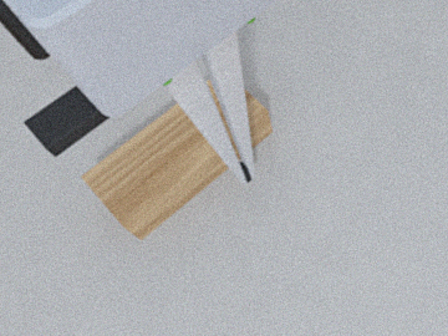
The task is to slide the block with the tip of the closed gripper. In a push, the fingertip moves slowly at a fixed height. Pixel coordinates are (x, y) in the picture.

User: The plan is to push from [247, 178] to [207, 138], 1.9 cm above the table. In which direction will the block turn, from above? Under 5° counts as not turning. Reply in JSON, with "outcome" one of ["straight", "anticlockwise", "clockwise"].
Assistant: {"outcome": "anticlockwise"}
